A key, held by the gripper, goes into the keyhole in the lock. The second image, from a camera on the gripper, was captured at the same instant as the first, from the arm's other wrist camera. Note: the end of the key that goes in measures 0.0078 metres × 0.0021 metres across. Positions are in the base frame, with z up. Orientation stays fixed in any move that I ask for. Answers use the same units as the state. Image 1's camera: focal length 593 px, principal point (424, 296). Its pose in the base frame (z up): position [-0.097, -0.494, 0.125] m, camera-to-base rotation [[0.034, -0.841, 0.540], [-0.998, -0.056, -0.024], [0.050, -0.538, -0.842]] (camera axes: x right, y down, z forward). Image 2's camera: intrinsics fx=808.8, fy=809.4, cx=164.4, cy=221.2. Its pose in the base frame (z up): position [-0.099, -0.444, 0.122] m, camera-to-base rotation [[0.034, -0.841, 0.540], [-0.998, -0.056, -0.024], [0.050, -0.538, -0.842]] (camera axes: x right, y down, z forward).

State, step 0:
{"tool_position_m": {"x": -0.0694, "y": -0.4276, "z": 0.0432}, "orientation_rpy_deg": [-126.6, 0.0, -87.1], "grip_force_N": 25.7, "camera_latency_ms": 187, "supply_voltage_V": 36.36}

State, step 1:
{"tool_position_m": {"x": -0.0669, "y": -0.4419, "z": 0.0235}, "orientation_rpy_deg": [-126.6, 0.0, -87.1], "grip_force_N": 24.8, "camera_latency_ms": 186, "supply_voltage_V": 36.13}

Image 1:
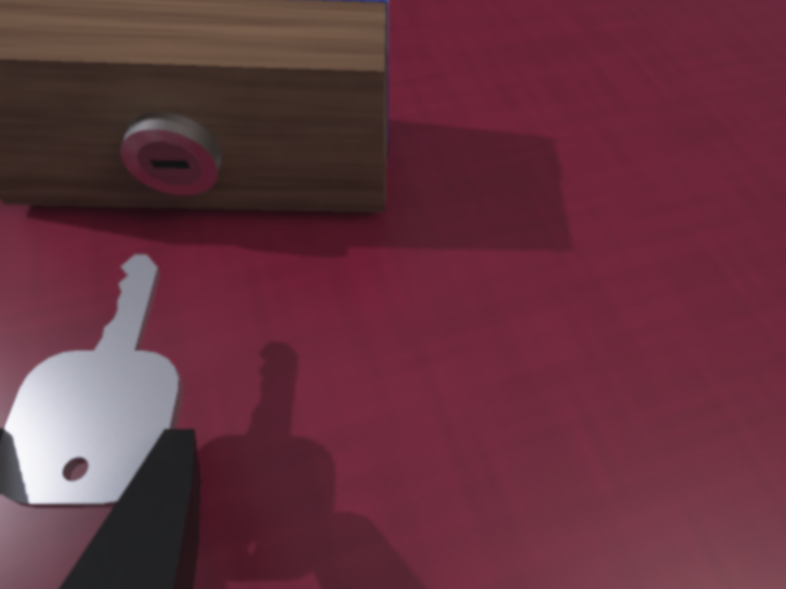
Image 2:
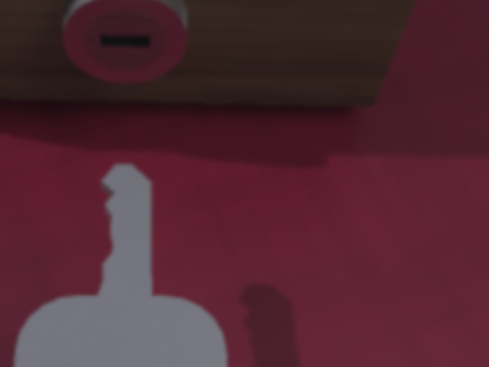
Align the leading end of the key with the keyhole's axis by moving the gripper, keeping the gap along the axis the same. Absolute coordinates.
{"x": -0.0669, "y": -0.4419, "z": 0.0235}

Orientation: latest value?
[-126.6, 0.0, -87.1]

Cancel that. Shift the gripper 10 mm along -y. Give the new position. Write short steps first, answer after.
Now at {"x": -0.0669, "y": -0.4419, "z": 0.0235}
Move by {"x": 0.0000, "y": -0.0100, "z": 0.0000}
x: -0.0669 + 0.0000 = -0.0669
y: -0.4419 - 0.0100 = -0.4519
z: 0.0235 + 0.0000 = 0.0235
Final answer: {"x": -0.0669, "y": -0.4519, "z": 0.0235}
